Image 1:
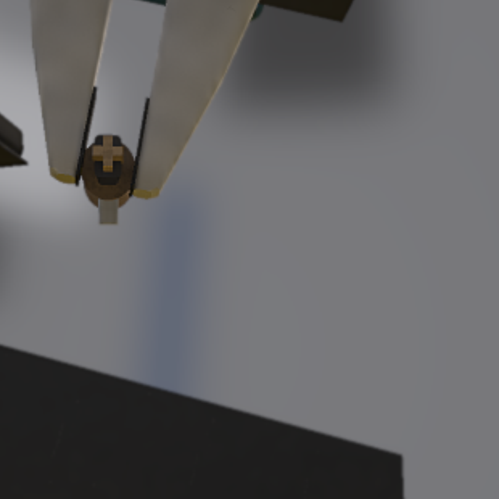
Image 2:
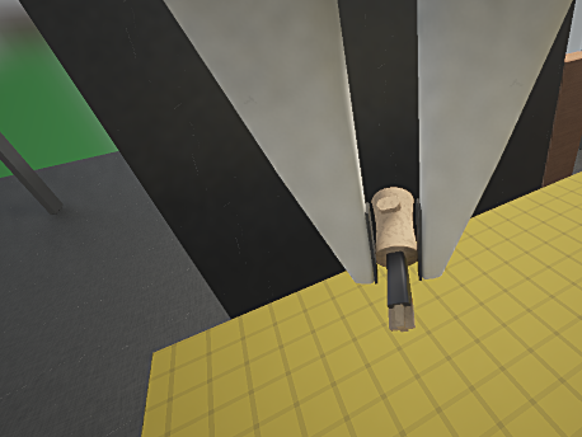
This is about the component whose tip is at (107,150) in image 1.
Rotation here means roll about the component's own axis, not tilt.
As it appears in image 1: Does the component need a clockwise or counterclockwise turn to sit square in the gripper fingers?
clockwise
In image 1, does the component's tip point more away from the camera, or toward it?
toward
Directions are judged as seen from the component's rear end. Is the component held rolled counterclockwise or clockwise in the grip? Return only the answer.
clockwise
